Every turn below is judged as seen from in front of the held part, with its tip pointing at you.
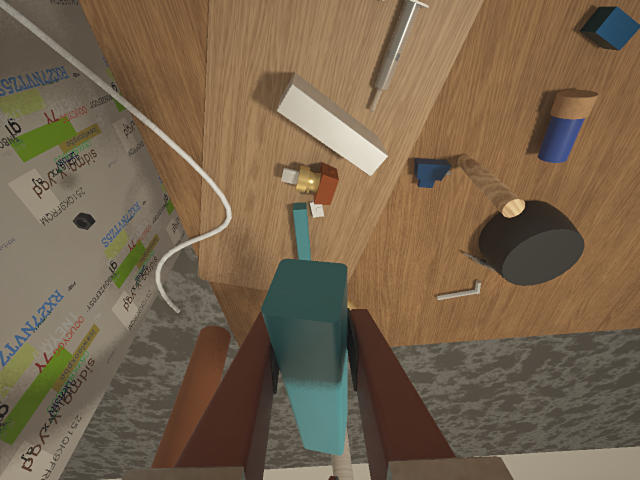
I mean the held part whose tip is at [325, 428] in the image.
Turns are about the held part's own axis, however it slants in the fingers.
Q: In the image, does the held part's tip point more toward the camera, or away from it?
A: Away
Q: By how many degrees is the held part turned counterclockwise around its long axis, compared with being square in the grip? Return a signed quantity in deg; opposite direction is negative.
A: +12
